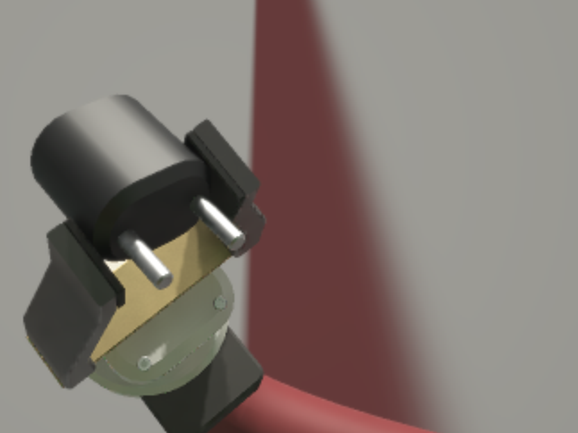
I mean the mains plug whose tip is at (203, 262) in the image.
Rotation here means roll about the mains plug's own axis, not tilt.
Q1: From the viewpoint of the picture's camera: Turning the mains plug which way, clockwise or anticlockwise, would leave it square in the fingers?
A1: Anticlockwise
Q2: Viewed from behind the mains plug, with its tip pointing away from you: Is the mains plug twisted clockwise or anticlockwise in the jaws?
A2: Anticlockwise
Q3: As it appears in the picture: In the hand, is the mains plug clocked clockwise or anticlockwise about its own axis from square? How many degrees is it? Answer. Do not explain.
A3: Clockwise, 17°
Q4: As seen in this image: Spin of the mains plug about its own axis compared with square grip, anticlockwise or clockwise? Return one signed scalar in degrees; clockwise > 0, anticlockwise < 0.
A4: 17
